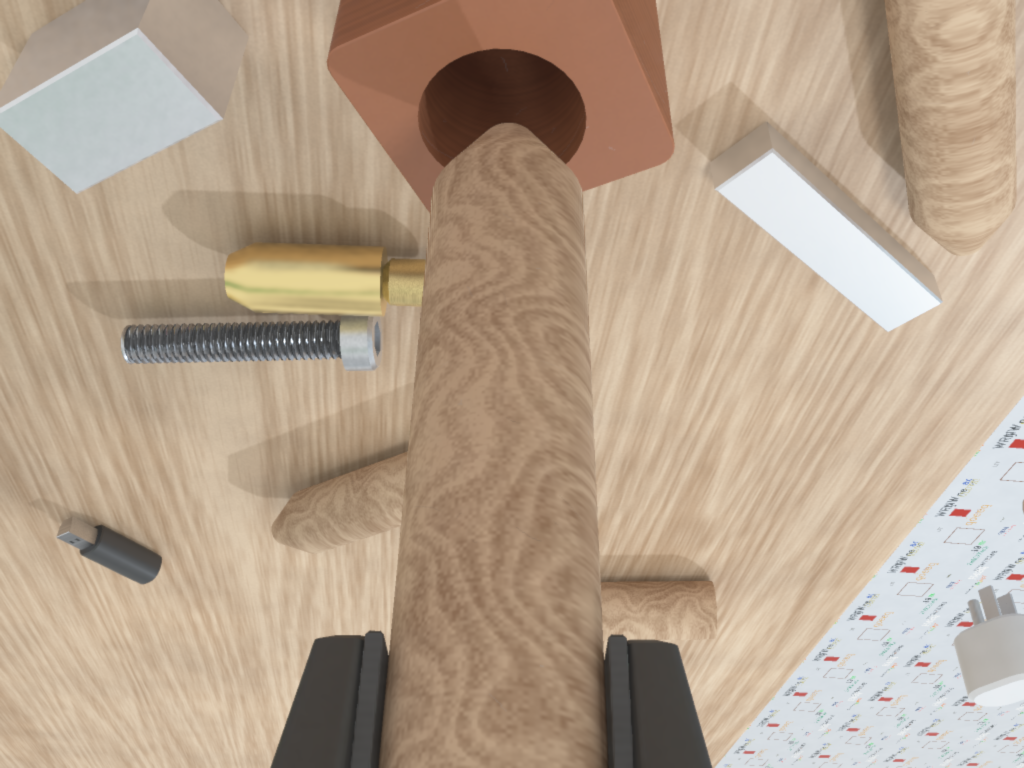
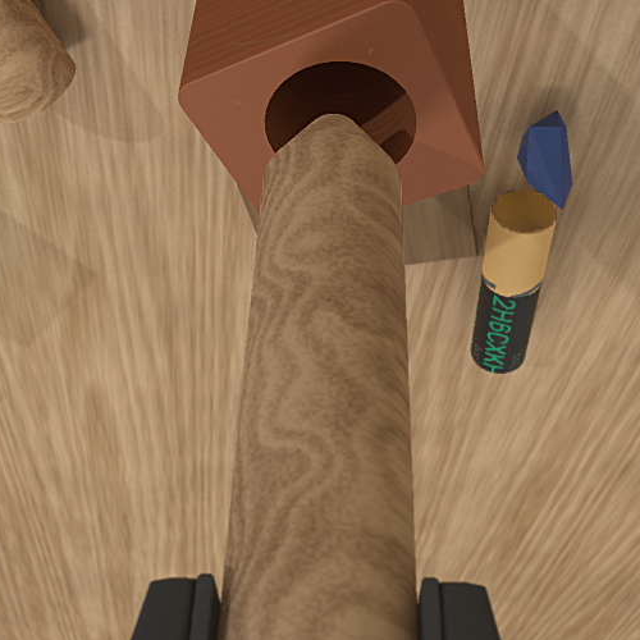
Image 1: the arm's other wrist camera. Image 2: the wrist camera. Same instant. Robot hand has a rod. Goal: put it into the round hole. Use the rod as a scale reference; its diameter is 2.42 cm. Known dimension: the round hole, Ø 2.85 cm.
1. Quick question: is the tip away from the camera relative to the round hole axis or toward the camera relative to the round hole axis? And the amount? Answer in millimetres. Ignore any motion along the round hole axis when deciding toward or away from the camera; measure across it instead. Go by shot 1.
Away, 1.5 mm
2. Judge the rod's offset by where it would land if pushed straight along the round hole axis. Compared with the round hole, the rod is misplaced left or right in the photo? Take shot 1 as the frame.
Right
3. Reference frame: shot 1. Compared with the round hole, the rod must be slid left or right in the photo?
Left
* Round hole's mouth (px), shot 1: [502, 122]
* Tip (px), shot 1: [508, 145]
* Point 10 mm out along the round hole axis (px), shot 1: [500, 160]
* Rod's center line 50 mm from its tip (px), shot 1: [503, 379]
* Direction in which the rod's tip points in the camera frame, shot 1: [0.01, -0.79, 0.62]
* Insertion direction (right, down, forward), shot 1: [0.02, -0.79, 0.62]
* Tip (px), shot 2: [333, 134]
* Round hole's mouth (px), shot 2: [340, 126]
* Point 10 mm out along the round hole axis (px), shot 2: [339, 161]
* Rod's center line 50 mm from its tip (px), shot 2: [327, 348]
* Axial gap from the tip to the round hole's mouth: 4.2 mm
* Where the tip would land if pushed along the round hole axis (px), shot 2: [334, 119]
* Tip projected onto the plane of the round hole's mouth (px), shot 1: [509, 129]
